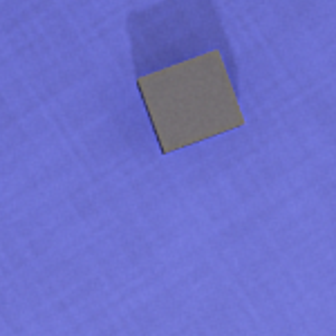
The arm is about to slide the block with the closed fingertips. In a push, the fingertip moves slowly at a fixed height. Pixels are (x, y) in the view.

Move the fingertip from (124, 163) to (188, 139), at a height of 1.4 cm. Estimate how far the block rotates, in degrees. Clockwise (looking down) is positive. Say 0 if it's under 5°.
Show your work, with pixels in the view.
In the view, it goes mostly right.
The center of mass is at (189, 103).
The push's line passes below the center of mass.
Pushing right, below the center of mass, turns it counterclockwise.
Answer: -39
